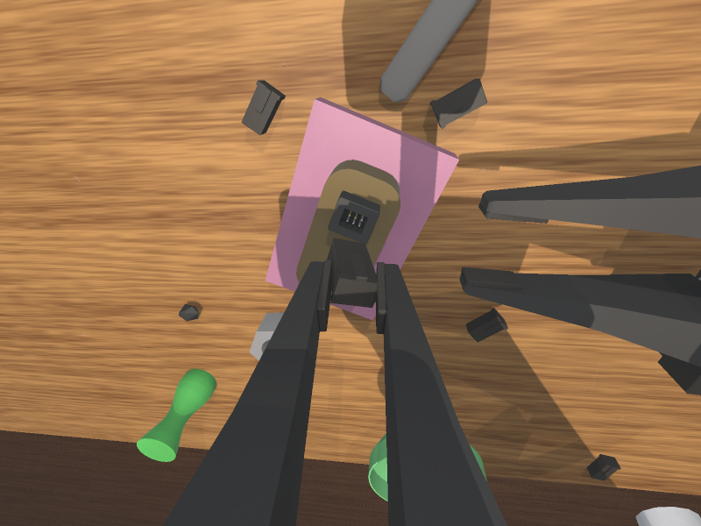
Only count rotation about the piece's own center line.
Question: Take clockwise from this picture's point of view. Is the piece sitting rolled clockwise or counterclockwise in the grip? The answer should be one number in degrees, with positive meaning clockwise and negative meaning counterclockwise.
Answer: +16
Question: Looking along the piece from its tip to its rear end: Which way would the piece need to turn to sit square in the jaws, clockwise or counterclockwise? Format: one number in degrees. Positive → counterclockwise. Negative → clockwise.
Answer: -16
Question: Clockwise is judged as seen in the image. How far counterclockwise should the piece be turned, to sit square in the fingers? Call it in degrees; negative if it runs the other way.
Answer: +16
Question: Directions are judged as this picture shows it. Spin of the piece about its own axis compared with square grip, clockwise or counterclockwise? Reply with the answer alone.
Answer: Clockwise
